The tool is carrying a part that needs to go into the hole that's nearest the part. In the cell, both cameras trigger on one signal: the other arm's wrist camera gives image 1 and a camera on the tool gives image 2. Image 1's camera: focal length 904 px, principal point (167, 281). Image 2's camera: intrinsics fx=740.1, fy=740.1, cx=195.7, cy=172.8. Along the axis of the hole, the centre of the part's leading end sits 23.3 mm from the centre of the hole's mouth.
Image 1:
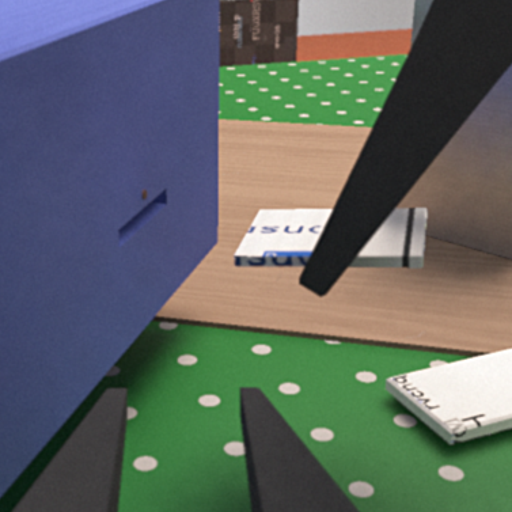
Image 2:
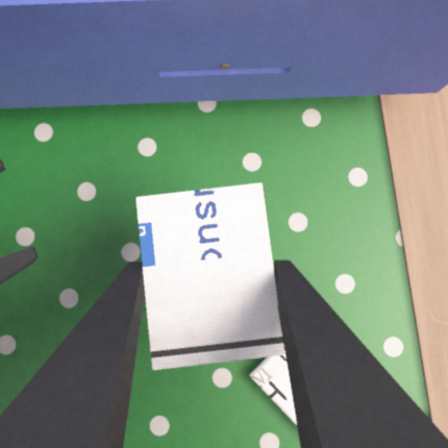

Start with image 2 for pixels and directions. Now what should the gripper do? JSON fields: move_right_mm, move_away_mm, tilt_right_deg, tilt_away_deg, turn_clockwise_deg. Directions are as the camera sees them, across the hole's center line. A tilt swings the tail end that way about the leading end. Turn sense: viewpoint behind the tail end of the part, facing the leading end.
{"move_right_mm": 5.7, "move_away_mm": 0.8, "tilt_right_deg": -5, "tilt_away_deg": 6, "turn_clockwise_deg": 0}
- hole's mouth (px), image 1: (144, 216)
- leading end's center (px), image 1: (247, 236)
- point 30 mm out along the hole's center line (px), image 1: (289, 233)
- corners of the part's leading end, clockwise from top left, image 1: (259, 209), (260, 219), (234, 266), (233, 255)
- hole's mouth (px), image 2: (224, 72)
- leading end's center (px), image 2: (199, 190)
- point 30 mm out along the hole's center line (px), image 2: (230, 225)
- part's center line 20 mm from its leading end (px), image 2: (211, 295)
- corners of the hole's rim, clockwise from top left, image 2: (158, 72), (290, 67), (288, 72), (159, 76)
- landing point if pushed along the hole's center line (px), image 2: (195, 72)
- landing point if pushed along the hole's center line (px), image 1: (133, 222)
